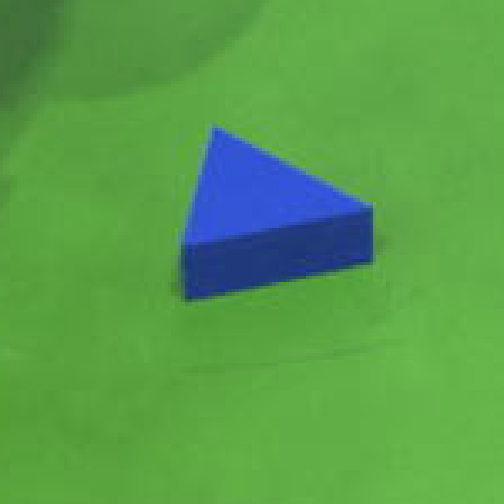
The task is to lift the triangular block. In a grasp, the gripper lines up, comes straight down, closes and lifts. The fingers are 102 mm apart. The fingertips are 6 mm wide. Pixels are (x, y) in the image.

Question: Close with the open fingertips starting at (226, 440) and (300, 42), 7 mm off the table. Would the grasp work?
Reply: Yes
